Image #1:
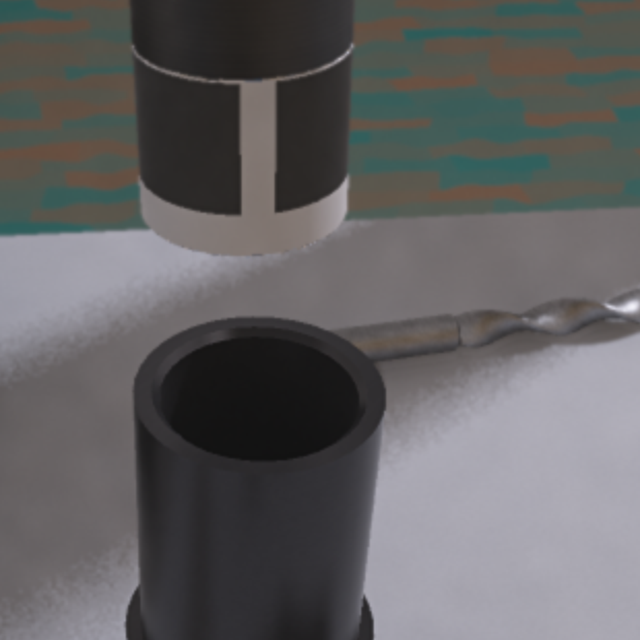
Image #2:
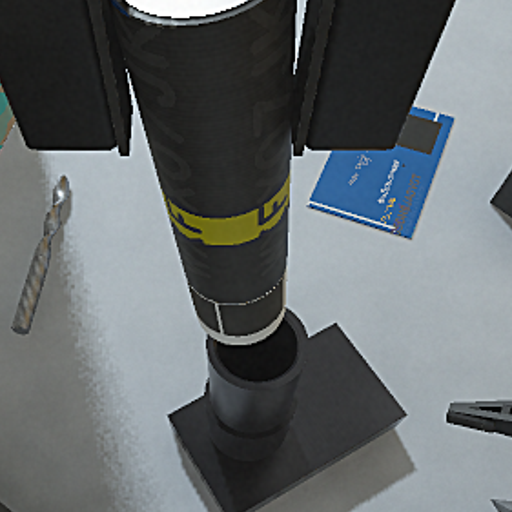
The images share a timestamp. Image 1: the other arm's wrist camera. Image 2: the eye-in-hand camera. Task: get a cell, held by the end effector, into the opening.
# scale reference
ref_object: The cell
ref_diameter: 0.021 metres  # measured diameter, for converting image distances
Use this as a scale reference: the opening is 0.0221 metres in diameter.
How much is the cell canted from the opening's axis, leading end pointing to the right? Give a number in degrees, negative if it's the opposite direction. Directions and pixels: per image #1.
+2

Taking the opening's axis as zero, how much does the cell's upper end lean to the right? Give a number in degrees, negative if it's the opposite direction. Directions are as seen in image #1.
-2

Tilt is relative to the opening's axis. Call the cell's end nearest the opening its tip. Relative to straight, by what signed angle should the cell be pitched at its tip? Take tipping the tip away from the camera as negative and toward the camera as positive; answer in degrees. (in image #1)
-5°

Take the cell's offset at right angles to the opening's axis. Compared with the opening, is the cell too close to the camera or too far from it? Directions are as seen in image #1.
Too far

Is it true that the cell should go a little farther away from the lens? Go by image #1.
No
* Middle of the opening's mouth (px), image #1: [259, 390]
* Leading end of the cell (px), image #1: [243, 209]
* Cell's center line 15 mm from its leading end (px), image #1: [242, 66]
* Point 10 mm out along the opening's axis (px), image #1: [262, 315]
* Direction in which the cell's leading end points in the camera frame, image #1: [0.01, 0.77, 0.63]
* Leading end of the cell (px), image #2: [240, 305]
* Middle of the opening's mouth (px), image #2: [257, 343]
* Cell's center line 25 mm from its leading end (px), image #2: [232, 235]
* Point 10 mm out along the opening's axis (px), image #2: [259, 325]
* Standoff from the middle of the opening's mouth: 19.8 mm
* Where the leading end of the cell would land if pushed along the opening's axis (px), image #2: [238, 344]
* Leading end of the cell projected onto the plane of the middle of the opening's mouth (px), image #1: [239, 364]

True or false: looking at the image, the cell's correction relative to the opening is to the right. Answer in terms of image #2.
True

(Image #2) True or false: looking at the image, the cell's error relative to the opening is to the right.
False
